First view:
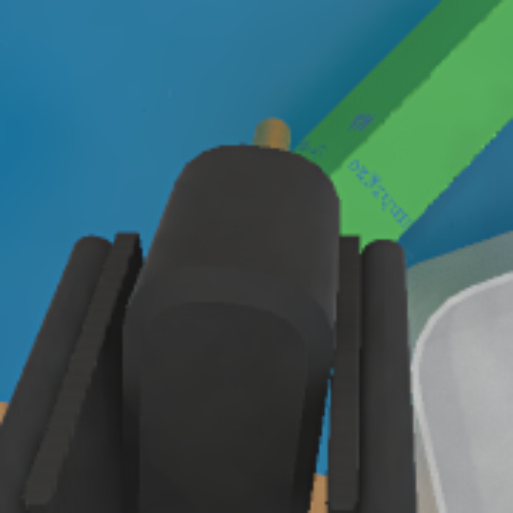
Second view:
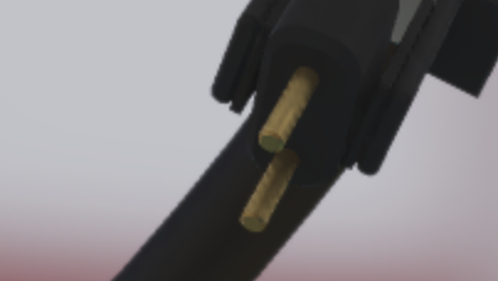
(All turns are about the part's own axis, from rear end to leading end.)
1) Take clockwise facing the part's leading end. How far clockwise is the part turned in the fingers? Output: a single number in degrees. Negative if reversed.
-7
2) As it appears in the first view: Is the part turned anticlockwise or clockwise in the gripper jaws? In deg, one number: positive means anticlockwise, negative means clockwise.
-7
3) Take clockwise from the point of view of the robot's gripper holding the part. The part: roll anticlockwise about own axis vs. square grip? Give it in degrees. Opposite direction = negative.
-7
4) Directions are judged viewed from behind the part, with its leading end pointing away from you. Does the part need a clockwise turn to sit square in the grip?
no
